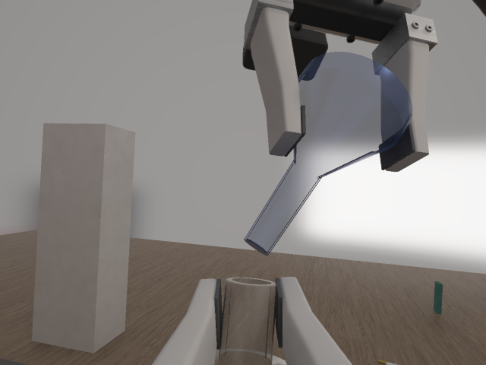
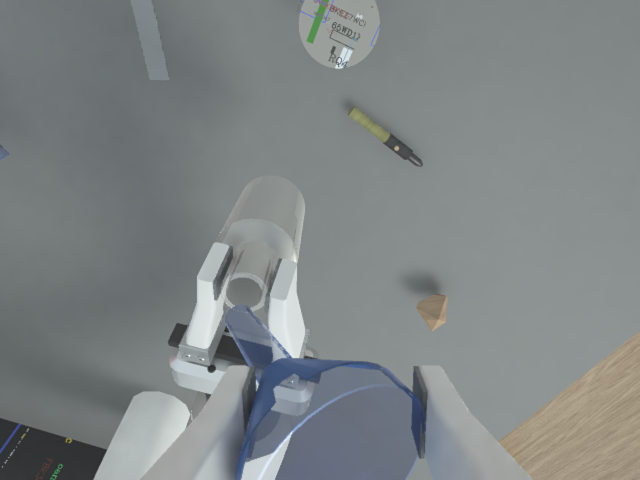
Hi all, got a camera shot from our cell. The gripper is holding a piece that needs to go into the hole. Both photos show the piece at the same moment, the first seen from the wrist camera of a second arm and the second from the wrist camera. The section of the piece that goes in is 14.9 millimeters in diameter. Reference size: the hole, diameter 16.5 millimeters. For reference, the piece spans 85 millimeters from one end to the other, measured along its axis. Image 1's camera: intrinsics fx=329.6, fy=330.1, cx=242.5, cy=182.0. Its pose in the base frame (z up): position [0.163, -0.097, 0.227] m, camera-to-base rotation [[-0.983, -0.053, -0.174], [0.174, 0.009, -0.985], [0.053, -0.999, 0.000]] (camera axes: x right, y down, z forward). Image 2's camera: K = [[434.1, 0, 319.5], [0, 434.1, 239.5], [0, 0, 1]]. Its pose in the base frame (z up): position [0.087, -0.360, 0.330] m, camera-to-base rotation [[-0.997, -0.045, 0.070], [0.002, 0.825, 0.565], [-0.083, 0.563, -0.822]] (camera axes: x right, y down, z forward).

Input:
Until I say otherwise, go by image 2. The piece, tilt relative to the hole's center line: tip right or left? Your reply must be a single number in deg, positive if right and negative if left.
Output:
-27.6

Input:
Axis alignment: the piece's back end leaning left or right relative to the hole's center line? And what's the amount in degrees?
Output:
27.6° right

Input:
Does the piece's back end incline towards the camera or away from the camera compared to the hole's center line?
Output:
towards

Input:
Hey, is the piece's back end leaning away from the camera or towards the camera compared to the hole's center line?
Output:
towards

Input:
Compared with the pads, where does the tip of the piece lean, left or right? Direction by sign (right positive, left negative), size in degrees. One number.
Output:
-30.5

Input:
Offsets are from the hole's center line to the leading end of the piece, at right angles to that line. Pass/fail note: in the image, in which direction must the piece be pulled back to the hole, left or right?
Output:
Left

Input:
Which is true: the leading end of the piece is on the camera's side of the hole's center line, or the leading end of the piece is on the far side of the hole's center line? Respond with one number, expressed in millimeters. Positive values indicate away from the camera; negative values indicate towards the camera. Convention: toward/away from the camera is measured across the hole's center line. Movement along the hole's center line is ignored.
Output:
+3
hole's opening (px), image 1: [251, 281]
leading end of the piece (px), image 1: [255, 247]
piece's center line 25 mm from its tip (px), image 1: [287, 199]
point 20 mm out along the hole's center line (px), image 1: [255, 232]
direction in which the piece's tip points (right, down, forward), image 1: [-0.56, 0.78, -0.27]
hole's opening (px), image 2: [244, 293]
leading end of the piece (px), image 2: [238, 317]
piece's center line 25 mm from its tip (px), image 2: [260, 349]
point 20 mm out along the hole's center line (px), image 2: [235, 320]
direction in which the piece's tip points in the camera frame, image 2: [-0.49, -0.34, 0.80]
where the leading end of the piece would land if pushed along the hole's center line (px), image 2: [244, 298]
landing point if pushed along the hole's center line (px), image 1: [253, 282]
